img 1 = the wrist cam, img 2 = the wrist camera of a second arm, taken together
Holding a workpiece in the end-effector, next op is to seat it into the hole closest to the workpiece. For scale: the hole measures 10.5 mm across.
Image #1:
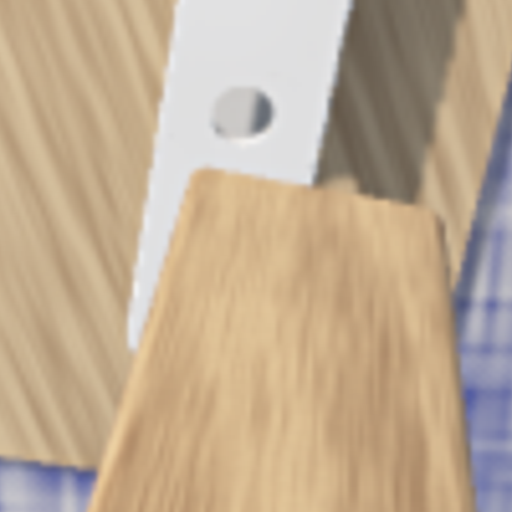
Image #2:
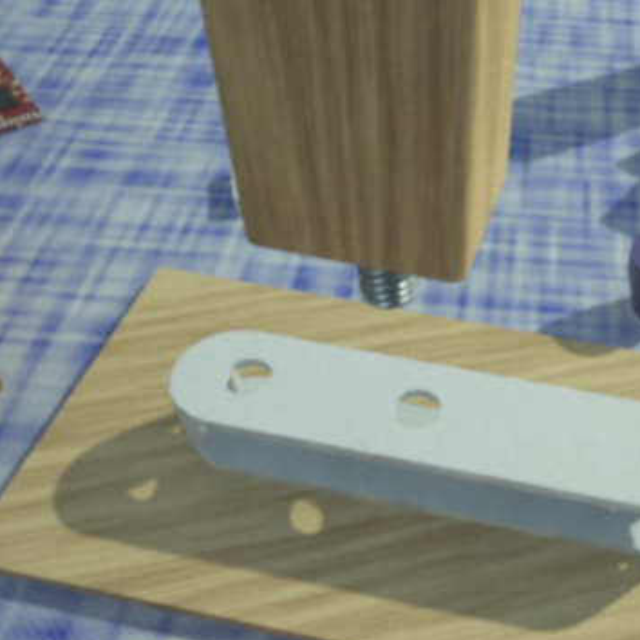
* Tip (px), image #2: (388, 292)
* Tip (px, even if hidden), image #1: (301, 243)
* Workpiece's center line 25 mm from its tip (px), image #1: (292, 332)

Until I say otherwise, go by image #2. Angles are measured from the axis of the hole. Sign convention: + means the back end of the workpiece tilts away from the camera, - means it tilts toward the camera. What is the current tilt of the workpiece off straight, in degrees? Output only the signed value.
+4
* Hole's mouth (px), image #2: (417, 408)
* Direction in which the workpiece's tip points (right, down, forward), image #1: [0.09, -0.34, 0.94]
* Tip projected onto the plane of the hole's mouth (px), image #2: (405, 437)
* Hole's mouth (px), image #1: (243, 115)
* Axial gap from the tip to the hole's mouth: 42.2 mm

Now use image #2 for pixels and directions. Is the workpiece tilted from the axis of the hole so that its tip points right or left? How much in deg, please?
Left, 3 degrees
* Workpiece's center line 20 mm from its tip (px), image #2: (384, 186)
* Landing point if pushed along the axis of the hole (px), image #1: (291, 125)
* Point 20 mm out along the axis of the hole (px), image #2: (412, 346)

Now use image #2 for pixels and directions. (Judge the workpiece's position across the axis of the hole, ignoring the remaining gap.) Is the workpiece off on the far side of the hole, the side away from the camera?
No

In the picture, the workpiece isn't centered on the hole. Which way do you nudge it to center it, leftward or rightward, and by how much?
Rightward, 3.2 mm

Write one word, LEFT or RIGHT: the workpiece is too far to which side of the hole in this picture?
LEFT
